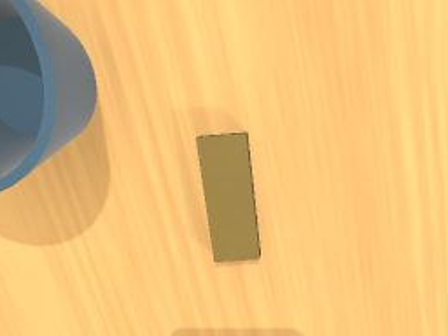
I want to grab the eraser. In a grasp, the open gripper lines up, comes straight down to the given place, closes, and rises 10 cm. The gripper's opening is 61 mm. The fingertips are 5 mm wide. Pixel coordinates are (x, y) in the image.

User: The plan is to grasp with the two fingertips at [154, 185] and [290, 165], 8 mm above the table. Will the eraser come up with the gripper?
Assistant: Yes
